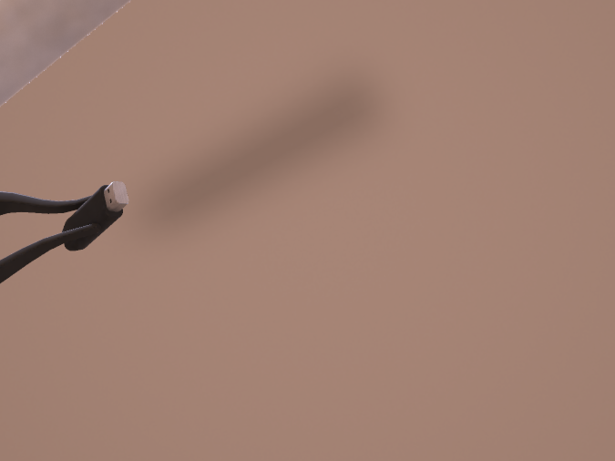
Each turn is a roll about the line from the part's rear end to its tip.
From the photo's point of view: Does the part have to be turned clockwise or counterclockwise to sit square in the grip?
Clockwise
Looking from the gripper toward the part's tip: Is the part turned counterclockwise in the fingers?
No
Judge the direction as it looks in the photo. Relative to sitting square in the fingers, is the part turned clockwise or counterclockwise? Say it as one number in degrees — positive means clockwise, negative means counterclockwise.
-28
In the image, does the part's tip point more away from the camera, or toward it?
Toward
